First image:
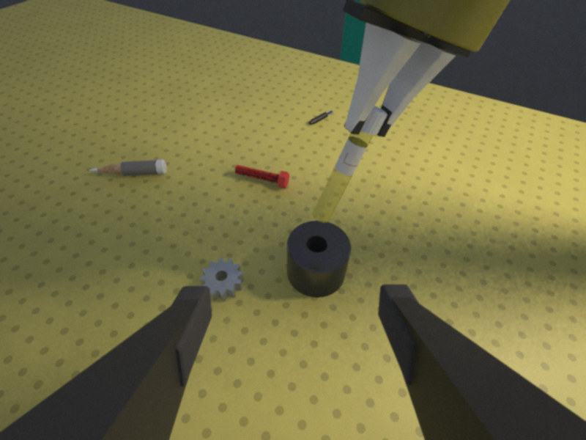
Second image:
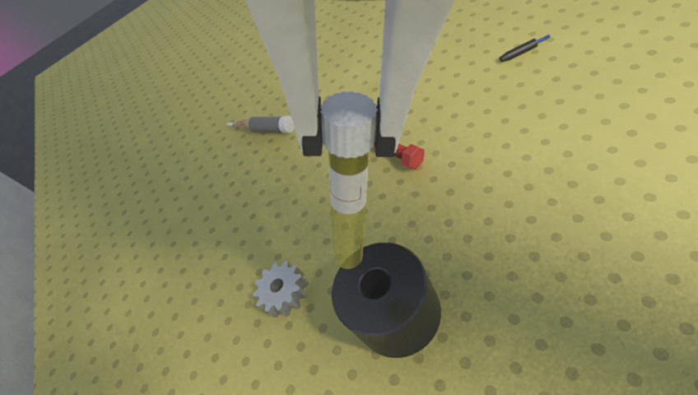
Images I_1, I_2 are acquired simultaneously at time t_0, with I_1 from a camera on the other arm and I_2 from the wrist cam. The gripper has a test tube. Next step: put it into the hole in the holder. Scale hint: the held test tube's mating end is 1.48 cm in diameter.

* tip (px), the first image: (320, 217)
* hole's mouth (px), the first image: (317, 243)
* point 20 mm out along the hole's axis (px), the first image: (318, 229)
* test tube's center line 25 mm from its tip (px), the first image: (332, 192)
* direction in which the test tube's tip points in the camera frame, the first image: [-0.32, 0.74, 0.59]
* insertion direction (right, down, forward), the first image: [-0.01, 0.65, 0.76]
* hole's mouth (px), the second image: (374, 283)
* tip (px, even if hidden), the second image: (347, 256)
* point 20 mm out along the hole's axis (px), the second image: (363, 268)
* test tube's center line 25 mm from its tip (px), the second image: (348, 229)
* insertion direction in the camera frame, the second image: [0.35, 0.57, 0.75]
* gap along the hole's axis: 40 mm
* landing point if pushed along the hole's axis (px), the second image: (372, 287)
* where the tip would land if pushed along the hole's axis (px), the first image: (317, 246)
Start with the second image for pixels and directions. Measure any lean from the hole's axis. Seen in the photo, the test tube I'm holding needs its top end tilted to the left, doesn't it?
Yes
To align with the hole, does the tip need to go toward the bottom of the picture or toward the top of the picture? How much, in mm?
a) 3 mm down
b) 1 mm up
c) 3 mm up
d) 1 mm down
c
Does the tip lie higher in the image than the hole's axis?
no
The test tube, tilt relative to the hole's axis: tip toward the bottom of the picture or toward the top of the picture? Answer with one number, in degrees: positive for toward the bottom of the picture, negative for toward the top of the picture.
2
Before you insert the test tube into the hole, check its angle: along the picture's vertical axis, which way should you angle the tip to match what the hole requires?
Up
